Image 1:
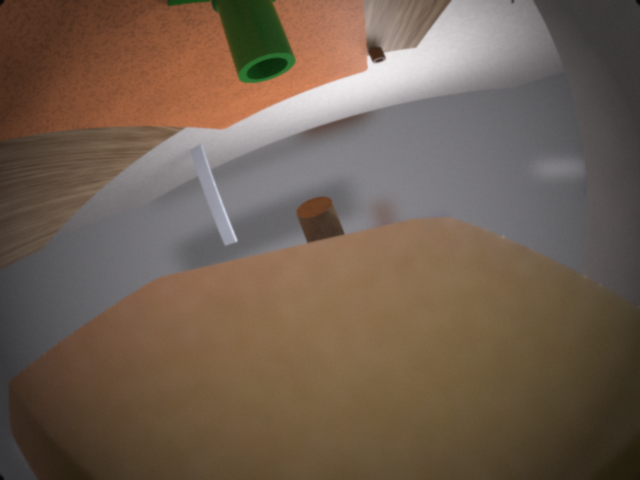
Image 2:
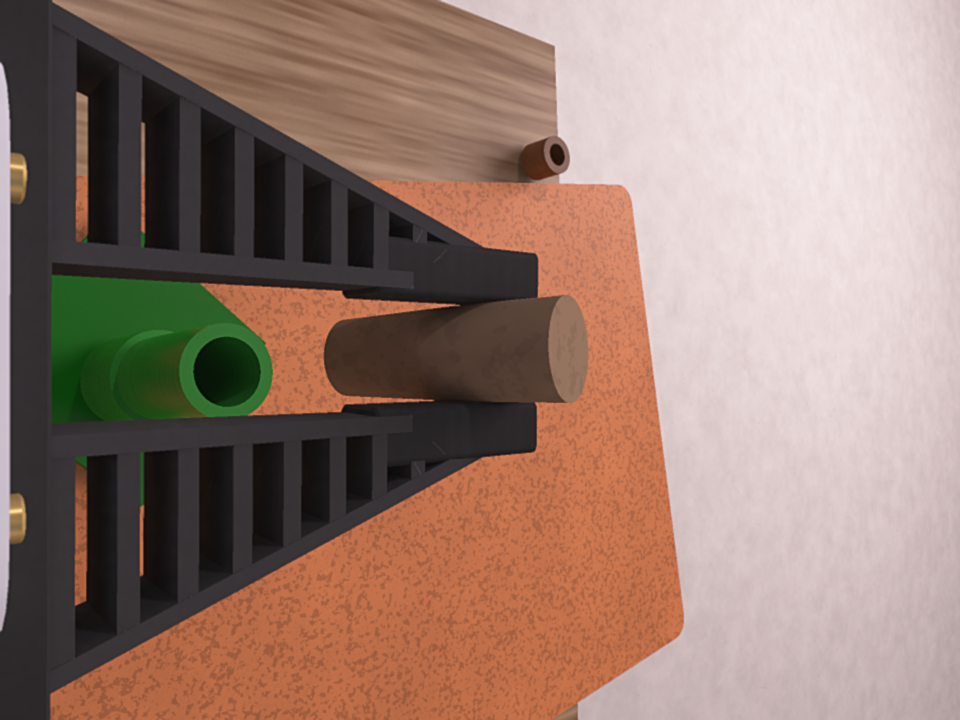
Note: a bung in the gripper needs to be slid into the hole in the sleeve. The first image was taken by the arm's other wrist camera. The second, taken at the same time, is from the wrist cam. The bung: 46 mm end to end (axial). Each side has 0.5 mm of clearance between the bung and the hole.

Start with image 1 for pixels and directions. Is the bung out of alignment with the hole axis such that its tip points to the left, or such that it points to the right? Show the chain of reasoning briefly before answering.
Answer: Tip at (313, 206)
10 mm back along its center line: (321, 226)
If it were straight, that would be at (321, 230)
The difference has a component of 0.8 px to the right
At about 2.46 px/mm, that's 0.8 / 2.46 = 0.3 mm
Its back end leans asin(0.3 / 10) = 2° that way, so its tip points to the left
Final answer: Left
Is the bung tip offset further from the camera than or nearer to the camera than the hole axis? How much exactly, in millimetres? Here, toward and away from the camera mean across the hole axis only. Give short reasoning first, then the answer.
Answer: Image 1: tip at (313, 206), hole at (267, 68)
Image 2: tip at (348, 357), hole at (228, 371)
Let g be the gap along the axis, d the offset away from image 1's camera, and s the offset to the right in image 1
s ≈ -0.3 mm
In image 1 it looks 53.9 mm out along the axis: 0.9 g + 0.44 d = 53.9
In image 2 it looks 22.3 mm out along the axis: 0.41 g + 0.89 d + 0.2 s = 22.3
Solving: g = 61.4 mm, d = -3.2 mm
Final answer: 3.2 mm nearer
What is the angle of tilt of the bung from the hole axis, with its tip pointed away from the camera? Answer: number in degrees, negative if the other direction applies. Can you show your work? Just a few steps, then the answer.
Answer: Tip at (313, 206)
10 mm back along its center line: (321, 226)
If it were straight, that would be at (321, 230)
The difference has a component of 1.9 px further from the camera
At about 0.55 px/mm, that's 1.9 / 0.55 = 3.5 mm
Its back end leans asin(3.5 / 10) = 20° that way, so its tip points nearer to the camera
Final answer: -20
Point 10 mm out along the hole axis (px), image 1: (273, 88)
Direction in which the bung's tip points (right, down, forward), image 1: [-0.30, -0.75, -0.58]
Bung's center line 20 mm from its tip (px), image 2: (437, 354)
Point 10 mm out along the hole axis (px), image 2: (245, 370)
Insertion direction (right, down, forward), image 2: [-0.67, 0.05, 0.74]
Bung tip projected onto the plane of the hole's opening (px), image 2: (214, 370)
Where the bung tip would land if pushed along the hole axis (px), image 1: (265, 65)
